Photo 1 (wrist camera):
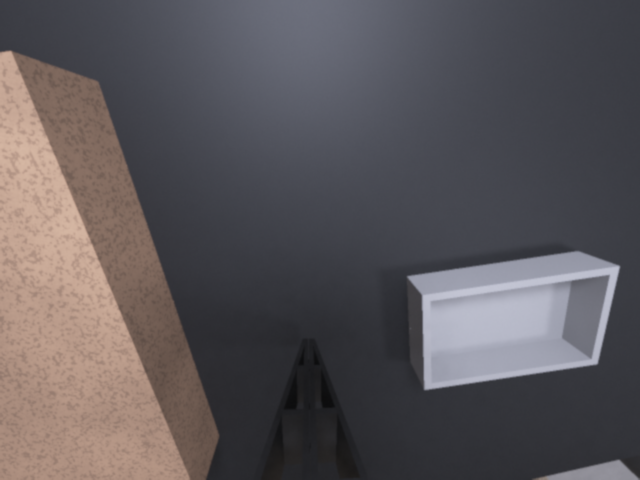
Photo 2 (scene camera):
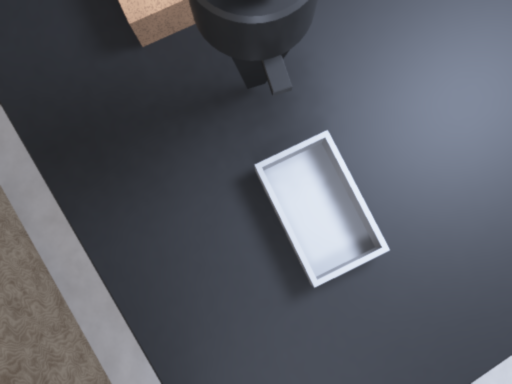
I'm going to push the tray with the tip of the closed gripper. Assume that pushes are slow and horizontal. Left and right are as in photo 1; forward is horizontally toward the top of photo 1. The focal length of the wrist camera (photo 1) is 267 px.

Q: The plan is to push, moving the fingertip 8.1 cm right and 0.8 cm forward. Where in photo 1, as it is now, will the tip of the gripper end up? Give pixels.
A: (450, 332)

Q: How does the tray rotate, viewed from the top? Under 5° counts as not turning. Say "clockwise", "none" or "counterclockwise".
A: none
